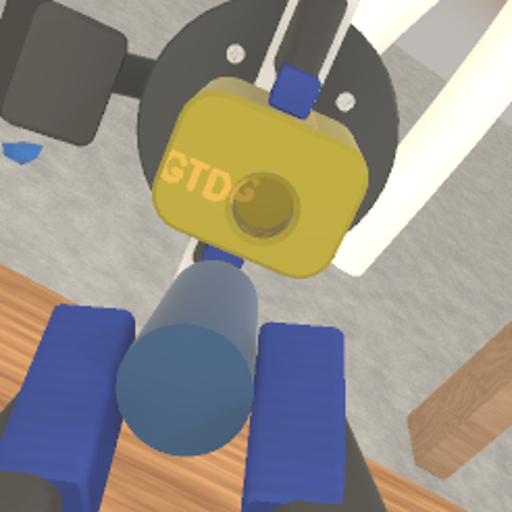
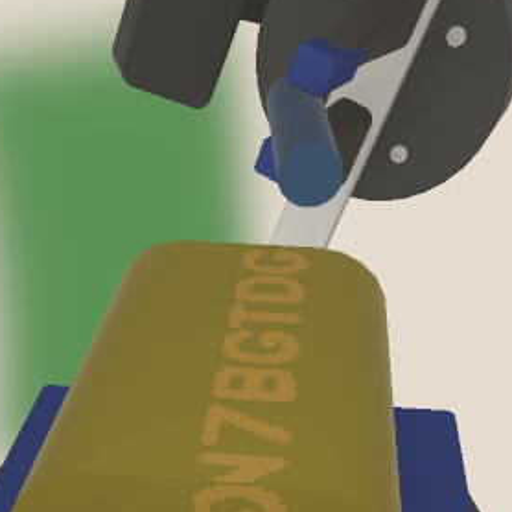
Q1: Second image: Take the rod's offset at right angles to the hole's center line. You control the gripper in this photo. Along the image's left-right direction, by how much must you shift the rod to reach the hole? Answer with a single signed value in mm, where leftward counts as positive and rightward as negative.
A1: +1 mm
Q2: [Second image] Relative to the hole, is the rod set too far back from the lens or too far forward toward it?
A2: Too far forward toward the lens, 5 mm.
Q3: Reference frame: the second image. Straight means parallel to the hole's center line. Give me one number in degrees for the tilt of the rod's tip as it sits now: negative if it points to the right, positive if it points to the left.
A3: -8°
